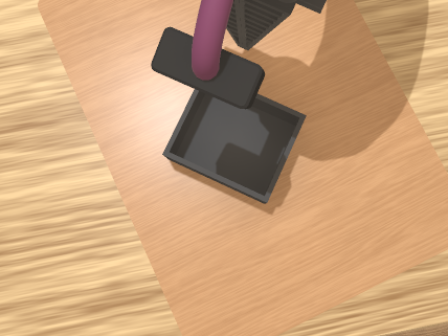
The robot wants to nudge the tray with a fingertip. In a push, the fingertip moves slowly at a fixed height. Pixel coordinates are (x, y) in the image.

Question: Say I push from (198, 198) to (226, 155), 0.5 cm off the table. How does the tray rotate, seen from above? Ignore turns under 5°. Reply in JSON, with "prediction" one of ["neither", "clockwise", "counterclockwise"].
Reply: {"prediction": "neither"}
